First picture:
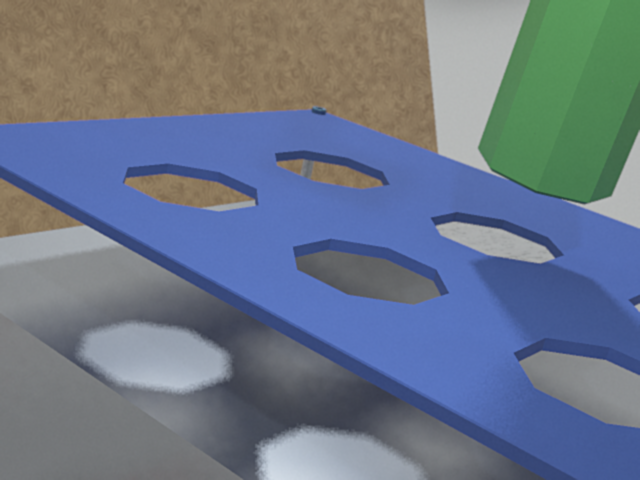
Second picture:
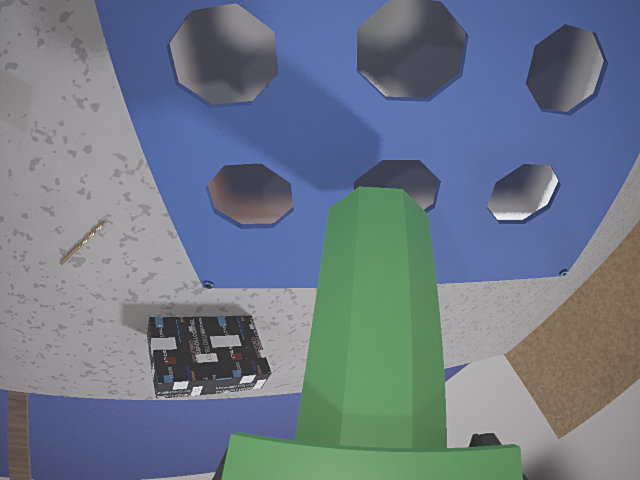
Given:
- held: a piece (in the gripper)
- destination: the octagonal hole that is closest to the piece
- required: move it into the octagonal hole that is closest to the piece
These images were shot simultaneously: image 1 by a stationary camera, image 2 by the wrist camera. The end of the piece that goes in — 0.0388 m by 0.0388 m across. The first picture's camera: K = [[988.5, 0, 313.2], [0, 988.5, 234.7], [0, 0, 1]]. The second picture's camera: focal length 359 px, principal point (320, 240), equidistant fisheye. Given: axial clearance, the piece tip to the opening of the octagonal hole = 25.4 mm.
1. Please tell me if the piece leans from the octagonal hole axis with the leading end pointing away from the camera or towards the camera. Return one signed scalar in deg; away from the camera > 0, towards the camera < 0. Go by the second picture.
3

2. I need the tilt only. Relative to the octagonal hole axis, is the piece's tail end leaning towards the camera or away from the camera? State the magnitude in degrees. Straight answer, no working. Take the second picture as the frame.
towards, 3 degrees

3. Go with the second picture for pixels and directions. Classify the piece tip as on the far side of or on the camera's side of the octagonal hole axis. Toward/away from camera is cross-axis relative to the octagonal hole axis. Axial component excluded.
camera's side

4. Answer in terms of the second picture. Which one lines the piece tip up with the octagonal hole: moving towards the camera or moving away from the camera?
away

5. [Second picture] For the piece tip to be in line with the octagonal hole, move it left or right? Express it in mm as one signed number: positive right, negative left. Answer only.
10.7

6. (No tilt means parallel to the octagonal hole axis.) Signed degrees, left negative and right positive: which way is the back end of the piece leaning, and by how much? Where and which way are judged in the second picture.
-6°
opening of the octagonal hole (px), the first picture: (496, 236)
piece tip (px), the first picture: (542, 175)
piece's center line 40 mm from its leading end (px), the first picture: (591, 48)
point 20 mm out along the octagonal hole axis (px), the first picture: (512, 177)
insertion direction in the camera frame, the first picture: [-0.20, 0.93, 0.32]
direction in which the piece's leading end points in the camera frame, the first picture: [-0.26, 0.88, 0.39]
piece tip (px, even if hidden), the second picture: (377, 223)
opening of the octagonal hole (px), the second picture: (396, 195)
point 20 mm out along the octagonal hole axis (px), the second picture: (403, 225)
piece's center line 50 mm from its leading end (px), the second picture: (375, 333)
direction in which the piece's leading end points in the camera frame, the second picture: [0.11, -0.72, 0.68]
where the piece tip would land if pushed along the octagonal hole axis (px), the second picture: (371, 184)
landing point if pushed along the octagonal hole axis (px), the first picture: (520, 253)

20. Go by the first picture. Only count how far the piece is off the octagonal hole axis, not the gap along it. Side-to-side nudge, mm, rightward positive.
-8.5 mm

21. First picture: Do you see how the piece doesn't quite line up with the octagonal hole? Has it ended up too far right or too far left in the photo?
It's ended up too far right.
